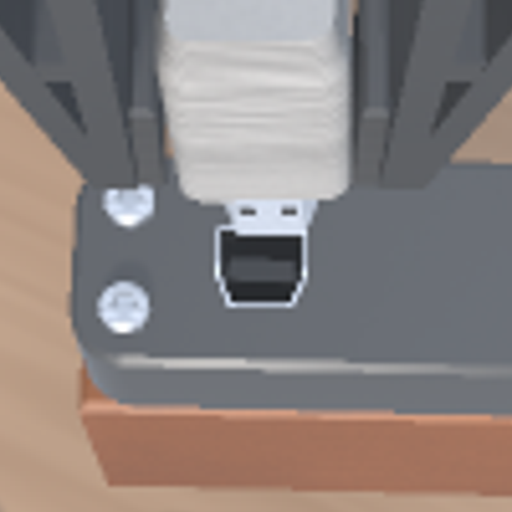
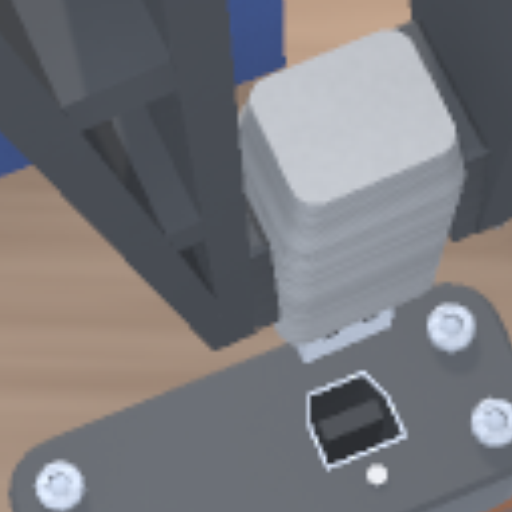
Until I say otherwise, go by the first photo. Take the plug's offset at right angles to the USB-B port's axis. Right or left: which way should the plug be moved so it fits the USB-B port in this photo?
left
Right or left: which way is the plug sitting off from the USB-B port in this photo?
right
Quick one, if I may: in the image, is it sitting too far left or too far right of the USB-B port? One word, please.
right
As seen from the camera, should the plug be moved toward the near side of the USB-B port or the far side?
far
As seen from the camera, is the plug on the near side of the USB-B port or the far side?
near
